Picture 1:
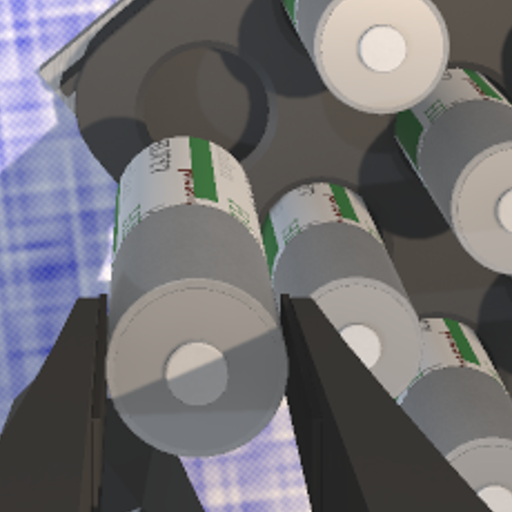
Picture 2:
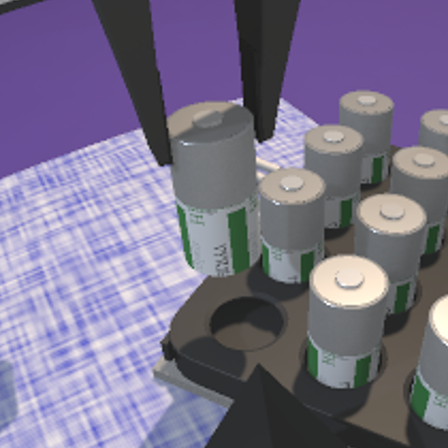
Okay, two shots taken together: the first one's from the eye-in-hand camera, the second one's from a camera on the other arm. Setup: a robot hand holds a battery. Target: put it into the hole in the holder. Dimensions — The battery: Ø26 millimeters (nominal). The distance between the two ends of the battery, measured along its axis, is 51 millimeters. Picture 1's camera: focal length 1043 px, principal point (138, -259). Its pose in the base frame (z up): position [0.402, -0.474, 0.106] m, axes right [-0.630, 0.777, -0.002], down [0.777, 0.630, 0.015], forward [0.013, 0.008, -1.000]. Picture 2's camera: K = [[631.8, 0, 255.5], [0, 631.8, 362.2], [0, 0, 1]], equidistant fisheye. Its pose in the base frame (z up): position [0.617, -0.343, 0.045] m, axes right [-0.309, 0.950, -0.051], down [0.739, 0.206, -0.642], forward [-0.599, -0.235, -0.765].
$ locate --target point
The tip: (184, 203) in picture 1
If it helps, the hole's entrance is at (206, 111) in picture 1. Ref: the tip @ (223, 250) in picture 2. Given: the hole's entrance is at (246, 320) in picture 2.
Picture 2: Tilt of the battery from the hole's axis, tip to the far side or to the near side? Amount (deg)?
1° to the far side
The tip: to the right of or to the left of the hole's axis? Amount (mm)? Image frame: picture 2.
5.7 mm left
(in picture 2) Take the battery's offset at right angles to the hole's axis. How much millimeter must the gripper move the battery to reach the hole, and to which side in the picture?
5.7 mm to the right
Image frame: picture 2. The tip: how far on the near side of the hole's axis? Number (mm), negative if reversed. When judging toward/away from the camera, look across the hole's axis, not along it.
4.6
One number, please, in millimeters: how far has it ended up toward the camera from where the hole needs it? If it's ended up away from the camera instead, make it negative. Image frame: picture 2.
+4.6 mm
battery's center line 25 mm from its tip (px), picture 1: (189, 274)
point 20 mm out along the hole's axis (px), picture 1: (212, 147)
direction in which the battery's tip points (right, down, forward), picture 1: [0.01, -0.03, 1.00]
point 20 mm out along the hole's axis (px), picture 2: (242, 282)
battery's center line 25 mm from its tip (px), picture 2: (216, 190)
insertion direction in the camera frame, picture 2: [0.05, 0.64, 0.77]
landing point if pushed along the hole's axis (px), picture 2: (232, 330)
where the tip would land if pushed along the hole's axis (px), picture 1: (176, 124)
